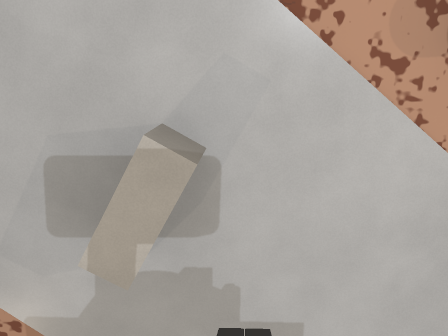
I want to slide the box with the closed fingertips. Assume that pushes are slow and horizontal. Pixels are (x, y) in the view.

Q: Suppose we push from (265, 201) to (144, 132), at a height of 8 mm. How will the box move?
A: It slides, and turns counterclockwise by about 60° (seen from above).
